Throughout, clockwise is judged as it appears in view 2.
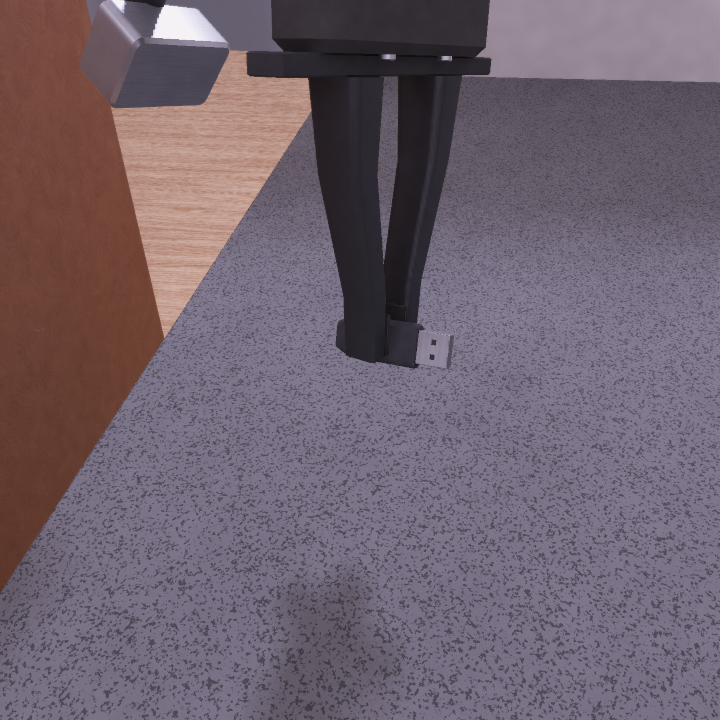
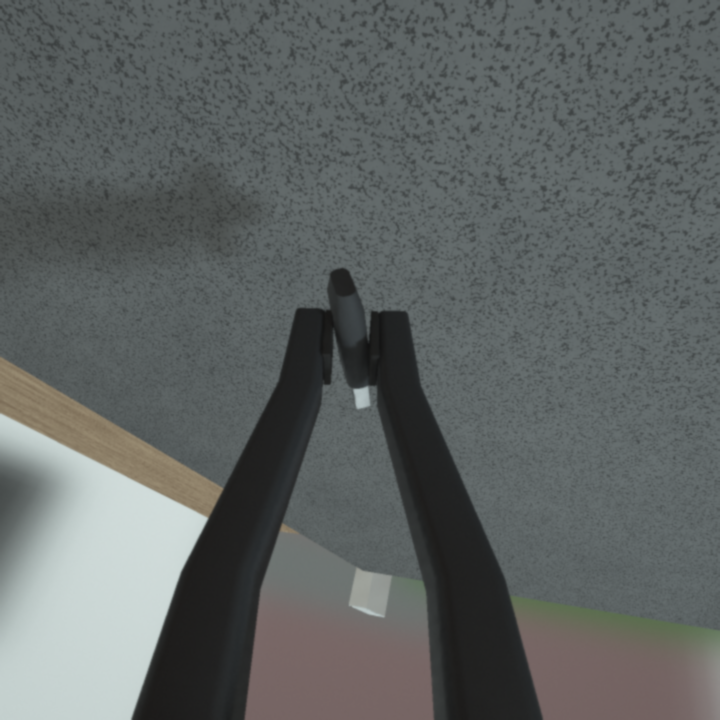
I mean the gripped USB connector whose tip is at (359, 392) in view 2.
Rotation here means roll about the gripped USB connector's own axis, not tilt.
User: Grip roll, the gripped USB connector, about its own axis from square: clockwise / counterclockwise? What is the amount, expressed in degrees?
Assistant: 15° counterclockwise
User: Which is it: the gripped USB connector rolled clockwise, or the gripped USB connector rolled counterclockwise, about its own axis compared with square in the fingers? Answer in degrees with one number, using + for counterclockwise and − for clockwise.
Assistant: +15
